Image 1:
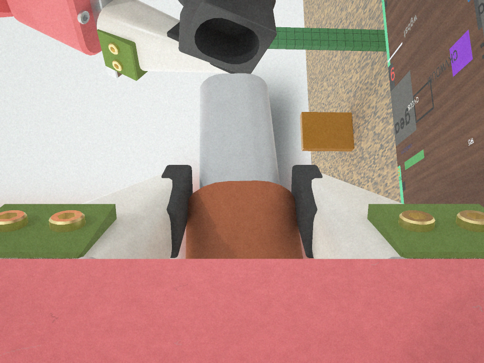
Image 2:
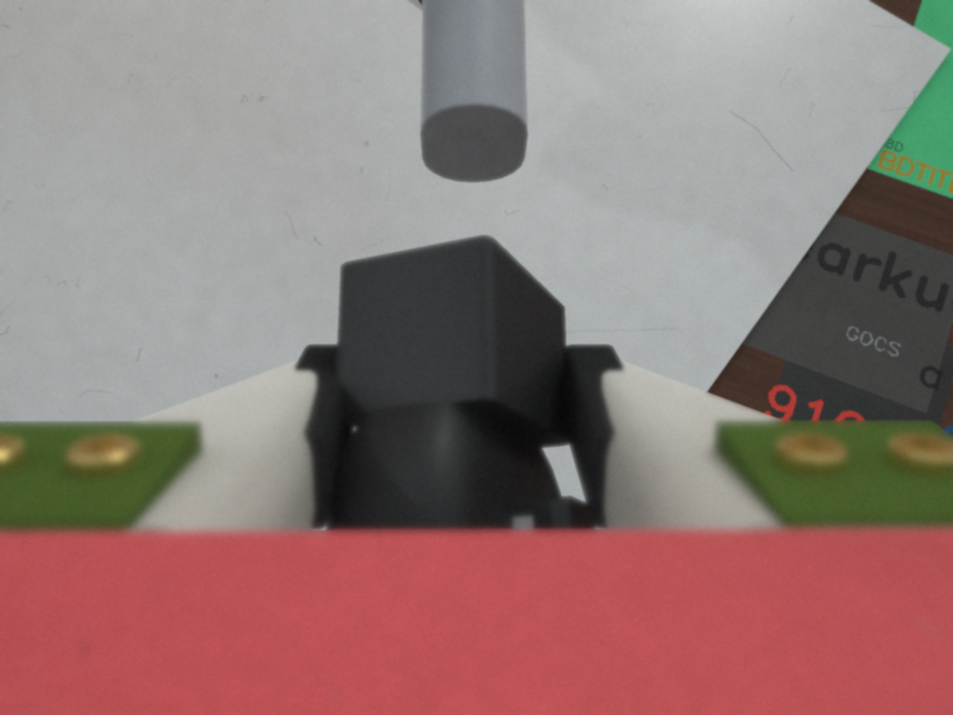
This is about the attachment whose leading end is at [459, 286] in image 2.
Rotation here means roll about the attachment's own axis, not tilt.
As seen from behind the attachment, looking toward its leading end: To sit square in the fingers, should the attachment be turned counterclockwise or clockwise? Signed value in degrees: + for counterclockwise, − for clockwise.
-25.3
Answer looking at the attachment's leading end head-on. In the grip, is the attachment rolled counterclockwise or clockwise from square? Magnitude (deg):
clockwise, 25.3 deg
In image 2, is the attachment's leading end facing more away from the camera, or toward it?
away
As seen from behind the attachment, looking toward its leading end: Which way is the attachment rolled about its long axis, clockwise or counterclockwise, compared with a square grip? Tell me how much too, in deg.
counterclockwise, 25.3 deg
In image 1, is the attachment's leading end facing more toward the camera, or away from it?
toward
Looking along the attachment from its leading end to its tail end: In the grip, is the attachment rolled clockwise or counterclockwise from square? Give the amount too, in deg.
clockwise, 25.3 deg
